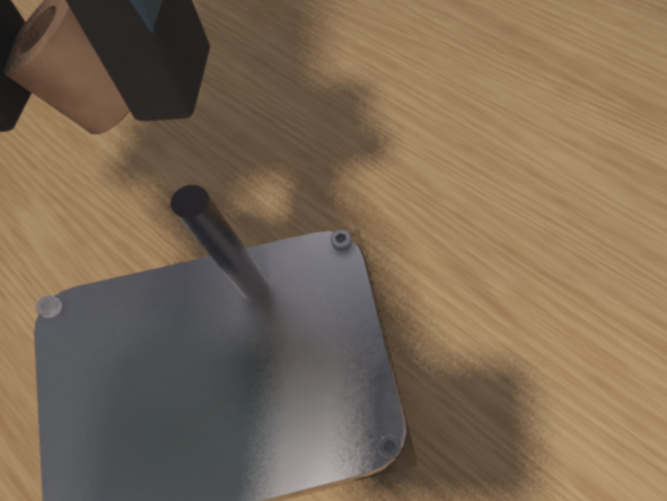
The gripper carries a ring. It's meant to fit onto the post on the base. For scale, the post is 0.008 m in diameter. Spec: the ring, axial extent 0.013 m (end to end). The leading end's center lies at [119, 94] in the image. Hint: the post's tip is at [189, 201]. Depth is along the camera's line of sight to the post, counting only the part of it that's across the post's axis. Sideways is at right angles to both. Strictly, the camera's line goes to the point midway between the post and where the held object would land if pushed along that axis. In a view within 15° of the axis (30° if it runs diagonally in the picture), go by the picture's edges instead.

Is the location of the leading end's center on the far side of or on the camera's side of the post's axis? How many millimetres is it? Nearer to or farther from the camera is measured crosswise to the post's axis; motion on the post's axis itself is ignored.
far side, 5.3 mm
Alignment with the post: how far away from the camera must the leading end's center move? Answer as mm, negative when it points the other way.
-5.3
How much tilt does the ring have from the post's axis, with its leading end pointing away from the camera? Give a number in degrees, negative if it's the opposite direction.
-21
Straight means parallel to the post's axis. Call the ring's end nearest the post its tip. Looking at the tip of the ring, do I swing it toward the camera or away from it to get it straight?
Away
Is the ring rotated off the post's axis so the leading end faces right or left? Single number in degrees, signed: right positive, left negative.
18
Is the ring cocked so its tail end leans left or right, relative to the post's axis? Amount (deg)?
left, 18°
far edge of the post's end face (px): [180, 188]
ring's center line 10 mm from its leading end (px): [56, 44]
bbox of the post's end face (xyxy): [170, 184, 209, 217]
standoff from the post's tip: 22.9 mm
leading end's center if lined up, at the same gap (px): [127, 119]
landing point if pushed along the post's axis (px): [182, 180]
